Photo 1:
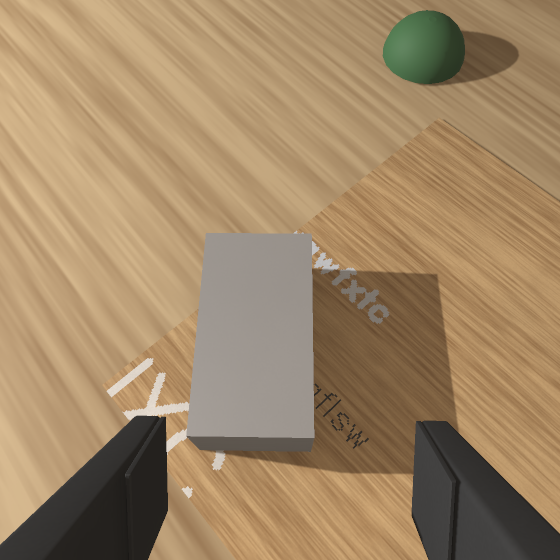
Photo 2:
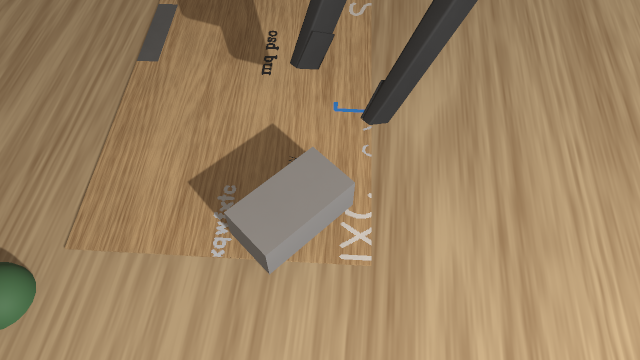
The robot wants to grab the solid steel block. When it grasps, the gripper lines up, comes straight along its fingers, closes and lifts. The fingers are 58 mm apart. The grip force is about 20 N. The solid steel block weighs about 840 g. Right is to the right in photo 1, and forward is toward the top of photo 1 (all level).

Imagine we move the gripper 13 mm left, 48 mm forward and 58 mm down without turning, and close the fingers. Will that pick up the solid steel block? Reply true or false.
true

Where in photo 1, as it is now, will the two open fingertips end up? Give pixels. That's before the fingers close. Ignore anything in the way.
(178, 351) and (331, 354)
